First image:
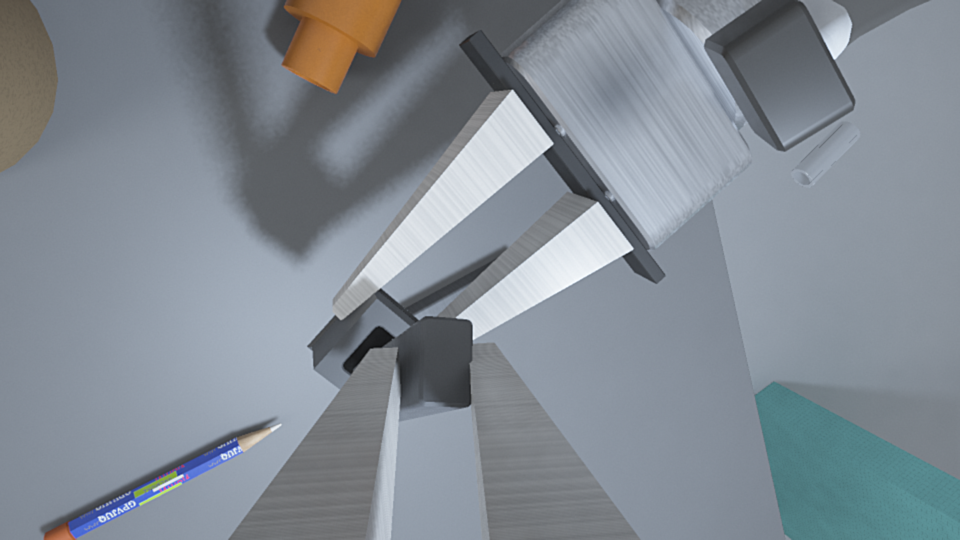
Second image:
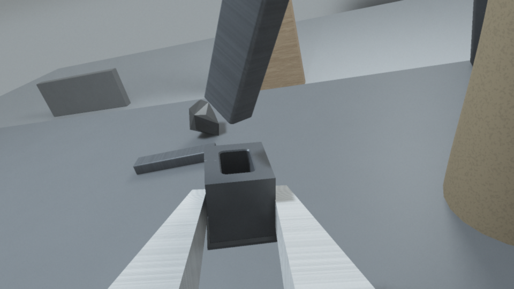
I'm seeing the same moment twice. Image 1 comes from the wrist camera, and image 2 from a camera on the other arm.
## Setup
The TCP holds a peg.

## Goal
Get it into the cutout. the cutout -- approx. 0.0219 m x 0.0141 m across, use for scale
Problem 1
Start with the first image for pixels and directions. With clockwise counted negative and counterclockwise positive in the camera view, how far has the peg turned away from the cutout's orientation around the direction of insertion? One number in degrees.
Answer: +34.7°

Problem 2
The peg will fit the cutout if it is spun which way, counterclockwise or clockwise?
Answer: clockwise

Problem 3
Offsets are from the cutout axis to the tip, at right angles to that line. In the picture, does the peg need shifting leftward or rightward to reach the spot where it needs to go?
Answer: It needs shifting rightward.

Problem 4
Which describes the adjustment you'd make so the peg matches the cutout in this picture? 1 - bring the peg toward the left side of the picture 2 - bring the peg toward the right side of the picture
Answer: 2

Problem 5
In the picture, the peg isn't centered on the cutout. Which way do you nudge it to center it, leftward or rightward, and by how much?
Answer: Rightward, 5.7 mm

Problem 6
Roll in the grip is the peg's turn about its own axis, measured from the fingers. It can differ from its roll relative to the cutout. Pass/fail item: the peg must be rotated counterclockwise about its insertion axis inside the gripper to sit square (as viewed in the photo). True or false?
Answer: True

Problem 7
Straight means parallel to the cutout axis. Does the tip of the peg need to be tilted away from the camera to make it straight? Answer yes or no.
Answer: no

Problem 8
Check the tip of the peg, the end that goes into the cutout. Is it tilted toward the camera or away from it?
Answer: Away from it

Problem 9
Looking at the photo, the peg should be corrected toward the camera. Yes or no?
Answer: Yes

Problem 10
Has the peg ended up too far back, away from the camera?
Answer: Yes

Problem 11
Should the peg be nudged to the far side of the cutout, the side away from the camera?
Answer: No

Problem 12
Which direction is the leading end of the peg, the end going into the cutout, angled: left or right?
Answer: left

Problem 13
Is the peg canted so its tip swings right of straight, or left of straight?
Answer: Left

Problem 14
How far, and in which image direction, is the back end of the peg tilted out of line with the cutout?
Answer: 12.2° to the right
